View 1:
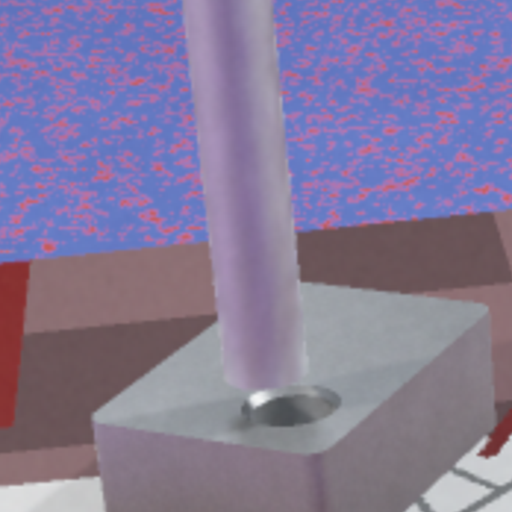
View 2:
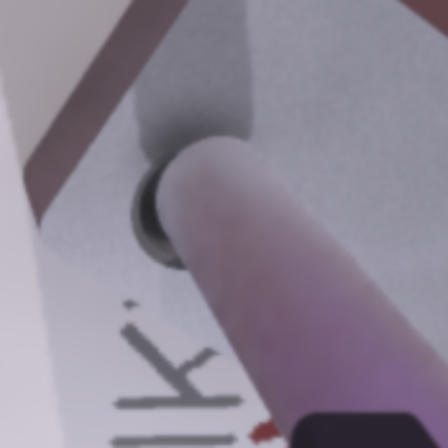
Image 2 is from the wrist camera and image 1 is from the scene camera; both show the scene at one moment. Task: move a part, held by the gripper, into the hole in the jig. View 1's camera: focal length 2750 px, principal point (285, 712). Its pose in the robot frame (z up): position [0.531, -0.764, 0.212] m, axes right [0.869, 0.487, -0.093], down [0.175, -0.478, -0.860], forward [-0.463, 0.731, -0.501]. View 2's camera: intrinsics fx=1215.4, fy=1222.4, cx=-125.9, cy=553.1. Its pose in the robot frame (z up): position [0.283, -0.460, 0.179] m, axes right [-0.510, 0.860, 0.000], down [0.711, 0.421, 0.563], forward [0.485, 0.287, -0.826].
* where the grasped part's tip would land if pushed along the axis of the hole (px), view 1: (269, 407)
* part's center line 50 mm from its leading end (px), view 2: (341, 373)
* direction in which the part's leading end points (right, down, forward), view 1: [0.09, 0.86, 0.50]
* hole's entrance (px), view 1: (291, 405)
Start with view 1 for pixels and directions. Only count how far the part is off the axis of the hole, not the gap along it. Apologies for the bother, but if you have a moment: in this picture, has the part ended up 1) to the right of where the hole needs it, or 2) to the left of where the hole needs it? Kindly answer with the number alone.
2
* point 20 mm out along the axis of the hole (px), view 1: (280, 295)
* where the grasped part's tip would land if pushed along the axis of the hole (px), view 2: (202, 179)
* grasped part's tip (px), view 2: (213, 194)
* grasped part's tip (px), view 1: (266, 373)
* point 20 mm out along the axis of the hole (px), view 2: (234, 264)
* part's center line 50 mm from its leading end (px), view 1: (235, 84)
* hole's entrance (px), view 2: (196, 207)
